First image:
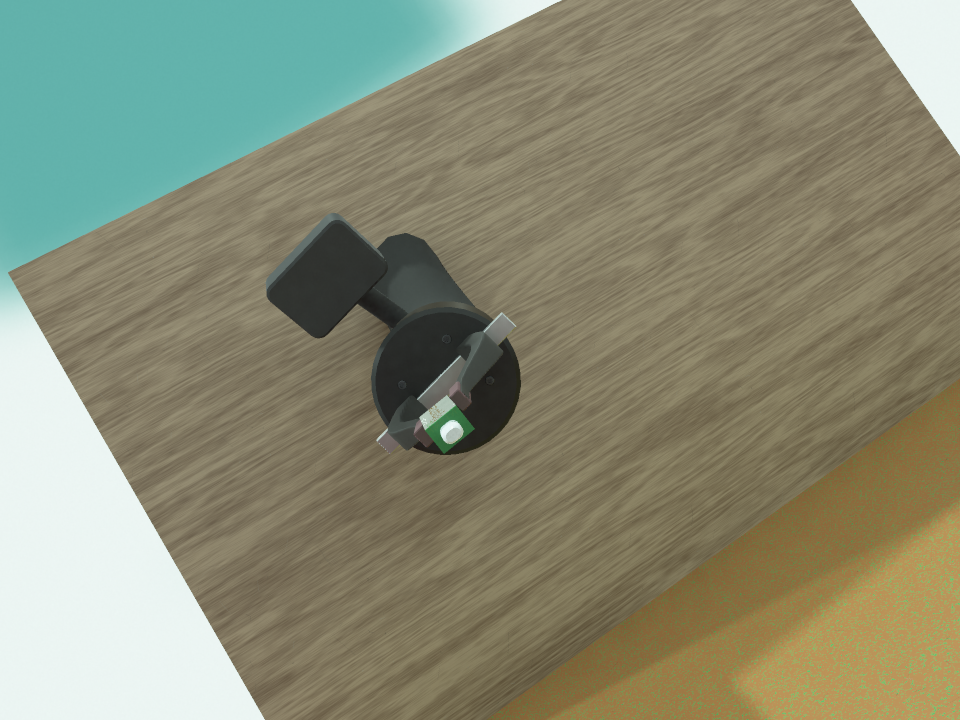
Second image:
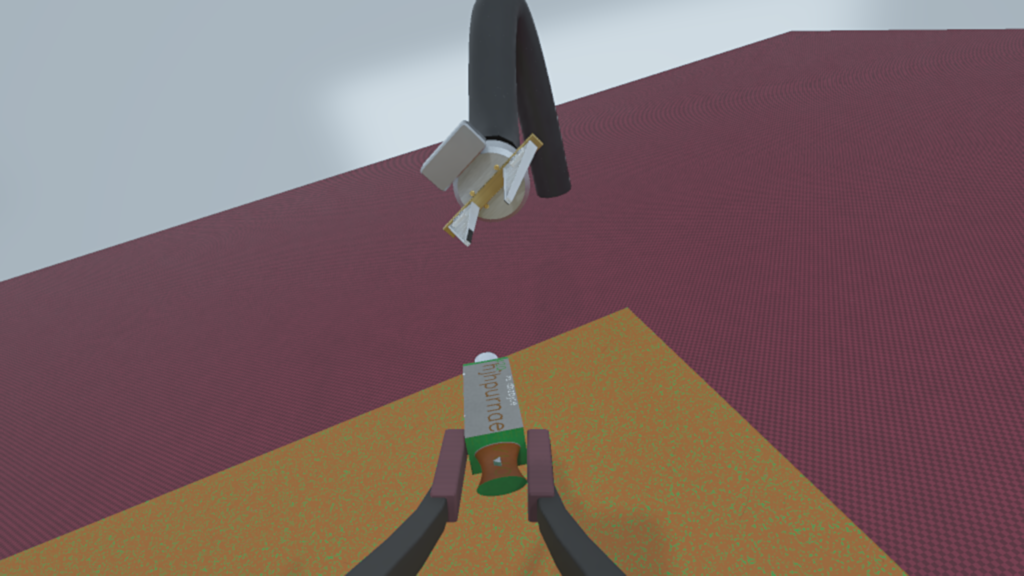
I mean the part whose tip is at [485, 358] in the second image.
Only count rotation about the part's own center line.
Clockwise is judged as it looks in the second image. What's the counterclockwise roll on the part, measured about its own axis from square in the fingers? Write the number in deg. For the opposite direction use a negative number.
8
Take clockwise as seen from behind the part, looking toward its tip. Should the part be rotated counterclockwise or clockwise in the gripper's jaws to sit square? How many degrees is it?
8° clockwise
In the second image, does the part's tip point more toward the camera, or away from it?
away
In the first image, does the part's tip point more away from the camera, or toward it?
toward
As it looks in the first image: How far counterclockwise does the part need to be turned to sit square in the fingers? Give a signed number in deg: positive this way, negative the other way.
8
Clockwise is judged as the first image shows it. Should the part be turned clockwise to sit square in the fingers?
no
